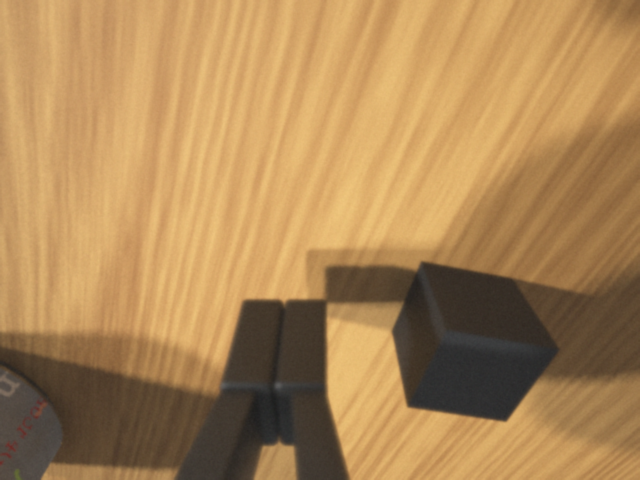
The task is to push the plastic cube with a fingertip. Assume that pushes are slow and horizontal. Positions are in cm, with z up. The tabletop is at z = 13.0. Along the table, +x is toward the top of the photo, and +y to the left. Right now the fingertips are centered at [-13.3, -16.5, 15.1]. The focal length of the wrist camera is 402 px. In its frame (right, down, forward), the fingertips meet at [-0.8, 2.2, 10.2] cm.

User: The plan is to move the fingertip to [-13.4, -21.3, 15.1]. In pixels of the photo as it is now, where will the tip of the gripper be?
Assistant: [475, 332]

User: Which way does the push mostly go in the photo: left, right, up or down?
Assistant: right

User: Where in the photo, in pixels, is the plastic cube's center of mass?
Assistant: [462, 339]

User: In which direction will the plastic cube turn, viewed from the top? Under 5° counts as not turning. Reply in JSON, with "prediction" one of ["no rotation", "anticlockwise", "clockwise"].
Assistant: {"prediction": "clockwise"}

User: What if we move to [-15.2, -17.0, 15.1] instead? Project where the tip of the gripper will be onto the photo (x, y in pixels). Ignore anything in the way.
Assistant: [307, 380]
